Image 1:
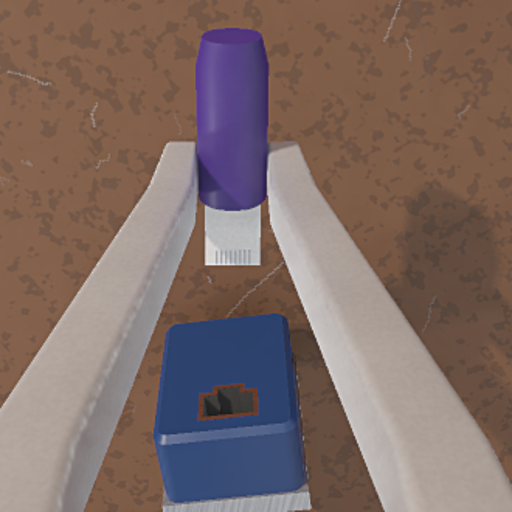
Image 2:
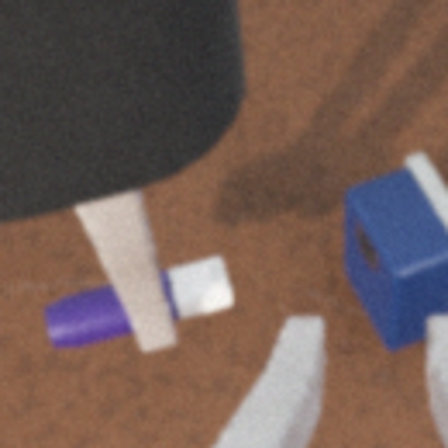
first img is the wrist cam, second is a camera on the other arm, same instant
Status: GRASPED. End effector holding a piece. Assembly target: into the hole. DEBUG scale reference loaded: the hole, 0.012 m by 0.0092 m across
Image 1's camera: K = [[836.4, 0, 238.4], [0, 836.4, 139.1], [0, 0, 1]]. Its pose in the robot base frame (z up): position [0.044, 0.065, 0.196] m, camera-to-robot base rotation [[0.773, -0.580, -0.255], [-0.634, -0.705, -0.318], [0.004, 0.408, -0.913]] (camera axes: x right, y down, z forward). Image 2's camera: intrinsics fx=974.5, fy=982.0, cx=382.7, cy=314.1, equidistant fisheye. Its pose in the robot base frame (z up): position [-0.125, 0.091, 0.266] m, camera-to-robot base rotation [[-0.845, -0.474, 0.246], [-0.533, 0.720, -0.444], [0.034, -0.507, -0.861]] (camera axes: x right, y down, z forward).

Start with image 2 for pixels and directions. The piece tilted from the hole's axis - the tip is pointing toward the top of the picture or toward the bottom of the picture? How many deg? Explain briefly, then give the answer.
Tip at [226, 280]
50 mm back along its center line: [51, 327]
If it were straight, that would be at [56, 347]
The difference has a component of 20.4 px toward the top of the picture
At about 3.7 px/mm, that's 20.4 / 3.7 = 5.5 mm
Its back end leans asin(5.5 / 50) = 6° that way, so its tip points toward the bottom of the picture
Answer: Down, 6°
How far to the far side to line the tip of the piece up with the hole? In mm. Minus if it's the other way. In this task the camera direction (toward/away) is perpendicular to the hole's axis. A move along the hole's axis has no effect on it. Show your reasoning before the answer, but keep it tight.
Image 2: tip at [226, 280], hole at [366, 246]
Image 1: tip at [232, 257], hole at [228, 404]
Let g be the gap along the axis, d the offset away from image 2's camera, and s the offset downward in image 2
s ≈ -5.1 mm
In image 2 it looks 39.4 mm out along the axis: 0.97 g + 0.26 d = 39.4
In image 1 it looks 6.4 mm across the axis (right is positive): 0.63 d - 0.78 s = 6.4
Solving: g = 39.6 mm, d = 3.8 mm
Answer: -3.8
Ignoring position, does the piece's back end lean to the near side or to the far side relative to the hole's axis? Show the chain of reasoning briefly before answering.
If it were straight, the piece would be seen about 84° from end-on
It's seen about 87° from end-on
Its back end leans 87 - 84 = 3° to the far side, so its tip points to the near side
Answer: Far side
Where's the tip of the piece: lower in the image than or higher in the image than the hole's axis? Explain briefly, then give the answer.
Tip at [226, 280], hole at [366, 246]
Gap along the axis ≈ 39.8 mm
Pushed straight in, it lands at [357, 230]
Its miss has a component of 18.3 px toward the top of the picture
Scale that way ≈ 3.57 px/mm
Offset = 18.3 / 3.57 = 5.1 mm
Answer: Higher
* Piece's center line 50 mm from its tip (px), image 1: [232, 37]
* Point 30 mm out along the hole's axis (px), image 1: [210, 299]
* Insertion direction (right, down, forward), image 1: [0.13, 0.91, 0.40]
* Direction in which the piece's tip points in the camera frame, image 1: [0.00, 0.91, 0.41]
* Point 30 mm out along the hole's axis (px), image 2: [267, 284]
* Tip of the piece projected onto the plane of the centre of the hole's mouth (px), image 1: [254, 399]
